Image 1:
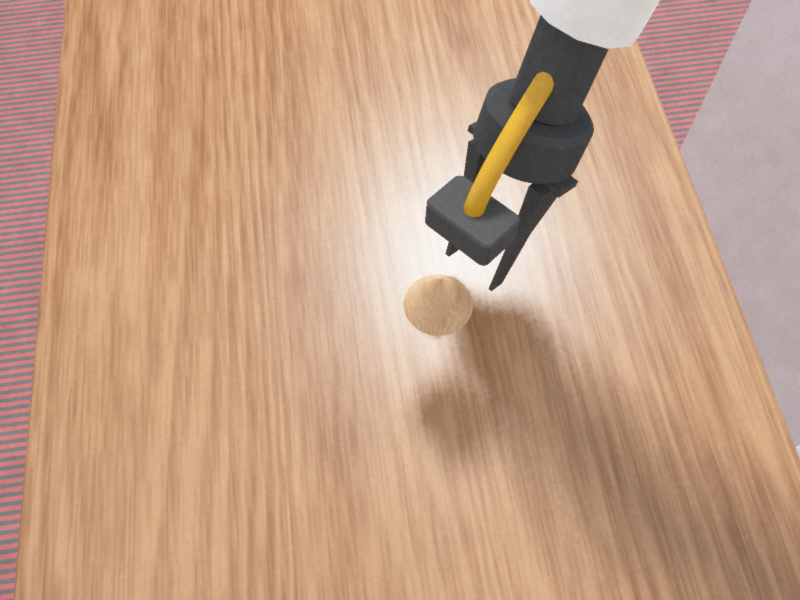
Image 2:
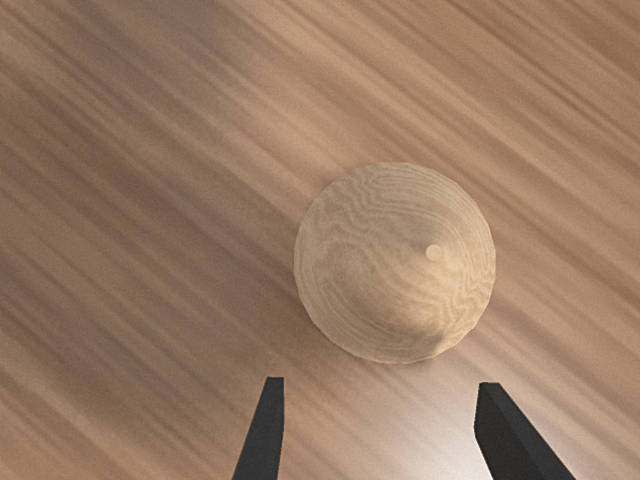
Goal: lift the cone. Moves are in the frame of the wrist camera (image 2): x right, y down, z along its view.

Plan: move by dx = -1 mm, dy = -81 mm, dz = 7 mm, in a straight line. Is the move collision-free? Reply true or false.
false
